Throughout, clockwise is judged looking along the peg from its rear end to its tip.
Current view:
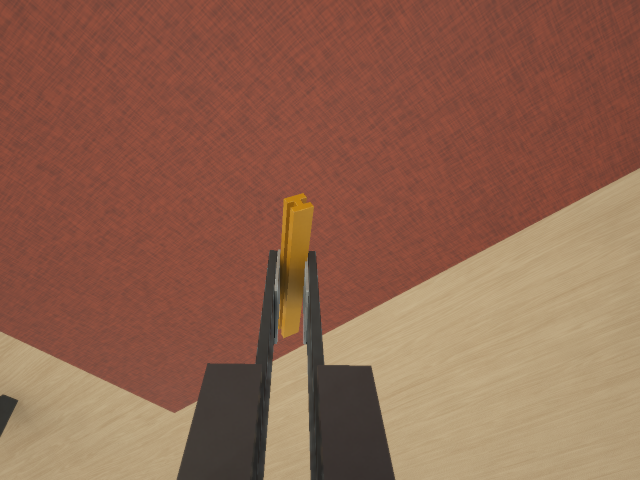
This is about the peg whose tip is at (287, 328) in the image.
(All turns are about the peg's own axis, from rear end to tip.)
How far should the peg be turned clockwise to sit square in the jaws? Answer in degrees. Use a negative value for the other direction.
+28

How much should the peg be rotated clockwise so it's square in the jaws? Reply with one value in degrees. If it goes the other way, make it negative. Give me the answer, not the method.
+28
